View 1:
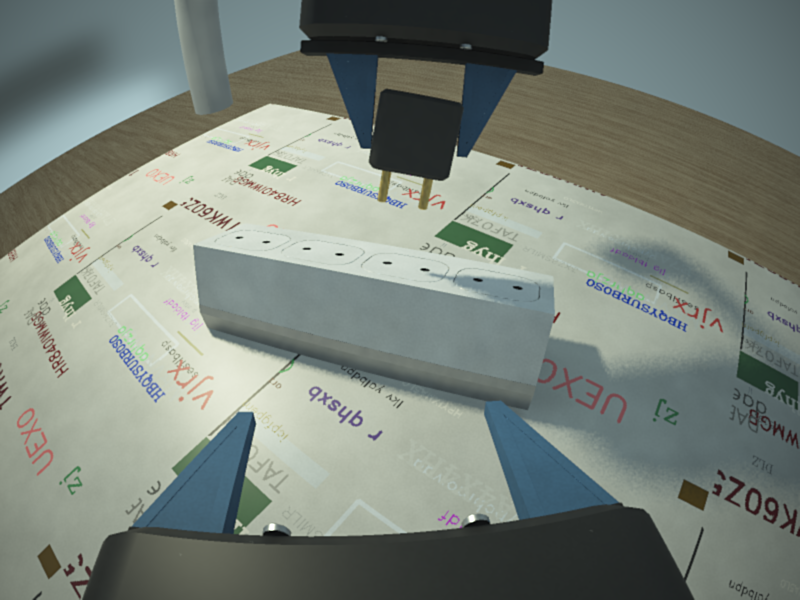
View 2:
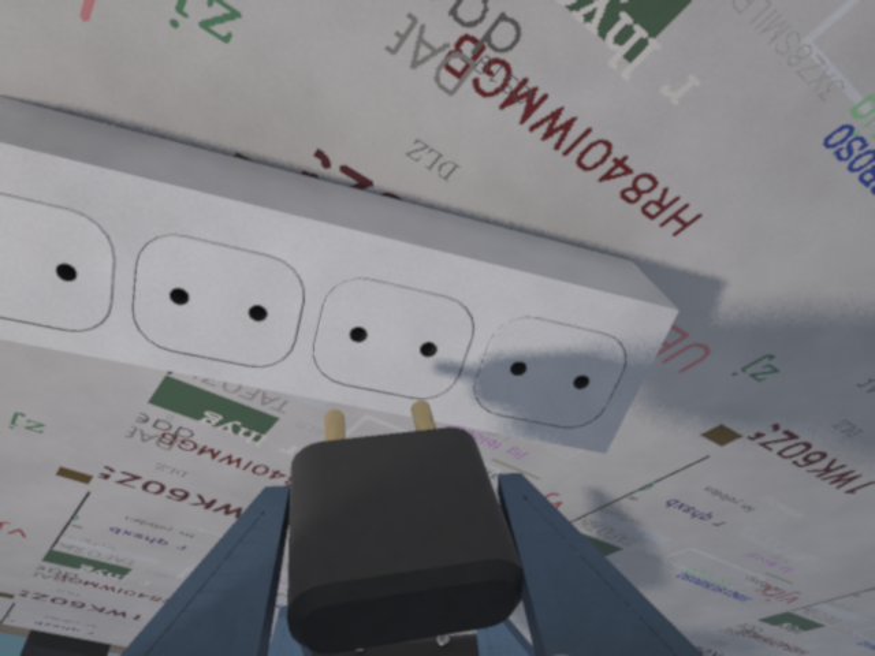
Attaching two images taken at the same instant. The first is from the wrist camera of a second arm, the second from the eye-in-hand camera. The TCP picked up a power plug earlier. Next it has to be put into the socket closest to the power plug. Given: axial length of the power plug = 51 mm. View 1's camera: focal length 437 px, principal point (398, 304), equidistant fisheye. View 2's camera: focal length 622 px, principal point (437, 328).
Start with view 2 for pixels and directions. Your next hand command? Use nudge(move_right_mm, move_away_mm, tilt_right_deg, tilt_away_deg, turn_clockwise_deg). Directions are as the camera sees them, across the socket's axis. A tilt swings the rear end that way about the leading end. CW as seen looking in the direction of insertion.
nudge(4.3, -0.9, -6, -2, 16)
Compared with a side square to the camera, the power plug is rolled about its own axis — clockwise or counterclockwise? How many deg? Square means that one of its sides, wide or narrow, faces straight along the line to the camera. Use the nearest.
5° clockwise
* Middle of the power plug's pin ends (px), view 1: (402, 205)
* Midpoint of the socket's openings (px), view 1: (405, 266)
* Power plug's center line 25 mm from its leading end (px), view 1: (412, 152)
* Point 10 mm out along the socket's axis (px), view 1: (407, 246)
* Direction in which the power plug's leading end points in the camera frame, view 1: [-0.18, 0.87, 0.45]
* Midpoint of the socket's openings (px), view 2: (393, 342)
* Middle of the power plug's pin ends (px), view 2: (377, 411)
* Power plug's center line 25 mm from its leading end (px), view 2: (391, 492)
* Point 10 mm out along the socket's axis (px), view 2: (394, 361)
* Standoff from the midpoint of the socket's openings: 29.9 mm
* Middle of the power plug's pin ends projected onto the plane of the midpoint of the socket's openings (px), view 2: (377, 345)
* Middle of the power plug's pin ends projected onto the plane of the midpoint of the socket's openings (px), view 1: (397, 266)
